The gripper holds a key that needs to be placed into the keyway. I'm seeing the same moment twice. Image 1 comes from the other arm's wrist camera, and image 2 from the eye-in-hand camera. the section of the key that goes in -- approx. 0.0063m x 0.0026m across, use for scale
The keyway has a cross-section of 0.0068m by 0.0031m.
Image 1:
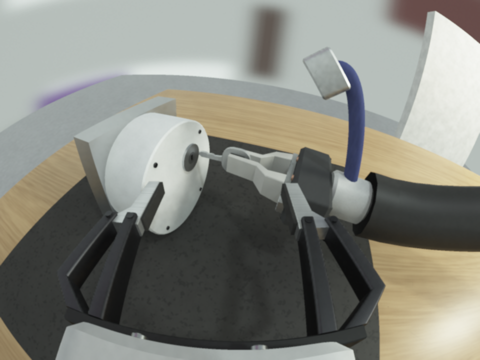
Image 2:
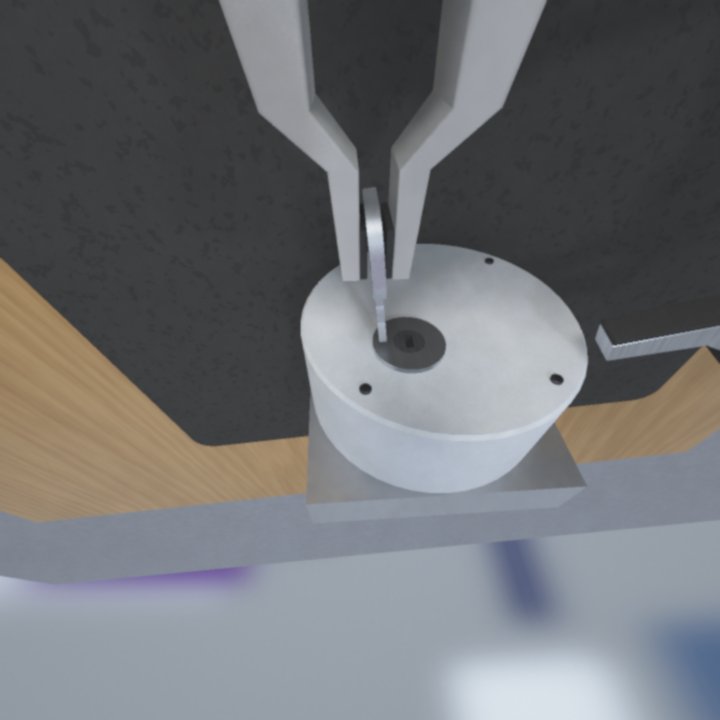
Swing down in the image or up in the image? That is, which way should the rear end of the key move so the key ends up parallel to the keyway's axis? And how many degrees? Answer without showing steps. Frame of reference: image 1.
Down, 3.2°
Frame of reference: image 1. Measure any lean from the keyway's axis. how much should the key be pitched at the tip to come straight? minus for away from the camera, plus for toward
-5.7°
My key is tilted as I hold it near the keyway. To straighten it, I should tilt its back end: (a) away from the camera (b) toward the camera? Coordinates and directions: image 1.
b
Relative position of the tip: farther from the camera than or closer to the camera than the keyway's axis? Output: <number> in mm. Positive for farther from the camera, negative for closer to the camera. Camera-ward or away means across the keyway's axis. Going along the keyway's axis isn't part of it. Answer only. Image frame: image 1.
+8
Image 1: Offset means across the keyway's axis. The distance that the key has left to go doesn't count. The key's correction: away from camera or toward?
Toward the camera.
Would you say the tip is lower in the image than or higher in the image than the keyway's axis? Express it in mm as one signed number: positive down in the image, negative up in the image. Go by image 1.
-7
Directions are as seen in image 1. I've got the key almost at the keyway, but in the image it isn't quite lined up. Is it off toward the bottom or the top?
top
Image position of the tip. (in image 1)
(199, 152)
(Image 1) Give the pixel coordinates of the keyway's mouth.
(191, 157)
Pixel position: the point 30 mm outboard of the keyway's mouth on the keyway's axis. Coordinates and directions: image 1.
(219, 166)
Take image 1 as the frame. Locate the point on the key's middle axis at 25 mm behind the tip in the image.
(222, 158)
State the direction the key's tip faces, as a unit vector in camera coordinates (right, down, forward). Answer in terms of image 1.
[-0.96, -0.24, 0.14]
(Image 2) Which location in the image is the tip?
(382, 339)
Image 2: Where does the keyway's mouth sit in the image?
(409, 341)
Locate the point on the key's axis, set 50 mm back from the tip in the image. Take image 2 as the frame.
(371, 205)
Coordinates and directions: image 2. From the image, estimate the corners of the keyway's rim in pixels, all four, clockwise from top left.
(403, 335), (411, 334), (414, 347), (406, 347)
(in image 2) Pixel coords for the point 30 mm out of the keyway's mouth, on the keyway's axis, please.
(419, 274)
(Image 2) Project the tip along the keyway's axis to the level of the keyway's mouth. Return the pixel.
(382, 344)
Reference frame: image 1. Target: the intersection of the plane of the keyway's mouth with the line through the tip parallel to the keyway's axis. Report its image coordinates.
(197, 152)
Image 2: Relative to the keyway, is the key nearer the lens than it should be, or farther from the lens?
Nearer
